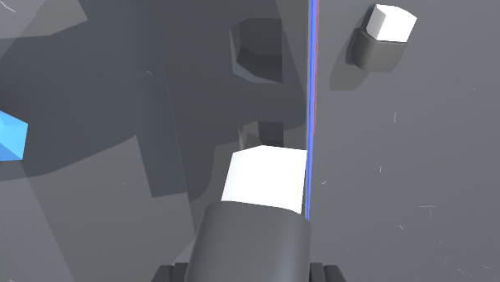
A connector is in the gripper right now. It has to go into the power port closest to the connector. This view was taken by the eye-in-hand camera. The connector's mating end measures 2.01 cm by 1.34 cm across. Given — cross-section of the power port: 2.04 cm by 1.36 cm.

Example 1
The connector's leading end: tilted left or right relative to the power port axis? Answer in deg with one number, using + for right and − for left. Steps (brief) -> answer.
Leading end at (268, 180)
10 mm back along its center line: (261, 225)
If it were straight, that would be at (262, 222)
The difference has a component of 1.0 px left
At about 5.68 px/mm, that's 1.0 / 5.68 = 0.2 mm
Its tail end leans asin(0.2 / 10) = 1° that way, so its leading end points right
=> 1
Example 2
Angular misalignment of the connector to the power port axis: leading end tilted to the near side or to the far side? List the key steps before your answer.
If it were straight, the connector would be seen about 48° from end-on
It's seen about 53° from end-on
Its tail end leans 53 - 48 = 5° to the far side, so its leading end points to the near side
=> near side
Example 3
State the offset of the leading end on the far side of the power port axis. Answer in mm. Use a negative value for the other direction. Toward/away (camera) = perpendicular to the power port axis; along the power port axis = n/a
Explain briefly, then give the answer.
Leading end at (268, 180), power port at (256, 51)
Gap along the axis ≈ 44.9 mm
Pushed straight in, it lands at (287, 53)
Its miss has a component of 4.4 px to the near side
Scale that way ≈ 3.16 px/mm
Offset = 4.4 / 3.16 = 1.4 mm
=> -1.4
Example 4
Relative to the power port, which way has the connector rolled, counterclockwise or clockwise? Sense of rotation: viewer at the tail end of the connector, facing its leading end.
clockwise
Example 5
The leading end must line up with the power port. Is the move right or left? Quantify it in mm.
8.1 mm left
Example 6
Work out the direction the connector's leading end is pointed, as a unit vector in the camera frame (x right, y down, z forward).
[0.17, -0.66, 0.73]
